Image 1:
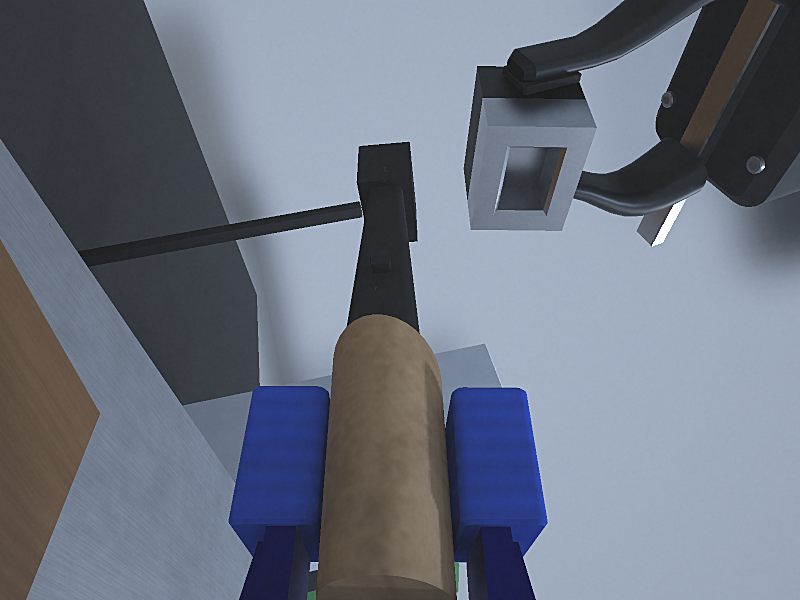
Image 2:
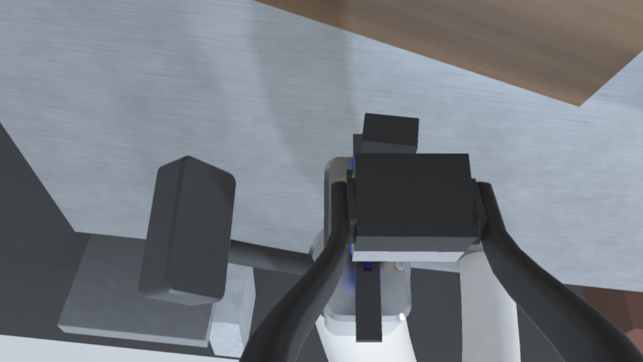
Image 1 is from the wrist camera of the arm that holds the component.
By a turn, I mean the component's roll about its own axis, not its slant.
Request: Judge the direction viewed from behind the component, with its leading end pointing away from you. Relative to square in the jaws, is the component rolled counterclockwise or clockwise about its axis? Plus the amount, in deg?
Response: counterclockwise, 7°

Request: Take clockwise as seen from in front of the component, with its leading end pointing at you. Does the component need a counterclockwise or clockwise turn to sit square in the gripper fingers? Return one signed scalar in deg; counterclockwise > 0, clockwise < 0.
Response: +7

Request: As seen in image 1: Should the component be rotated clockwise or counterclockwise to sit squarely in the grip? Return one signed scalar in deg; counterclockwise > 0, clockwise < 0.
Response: -7

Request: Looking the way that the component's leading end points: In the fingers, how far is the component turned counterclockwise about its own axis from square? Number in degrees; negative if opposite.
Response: +7
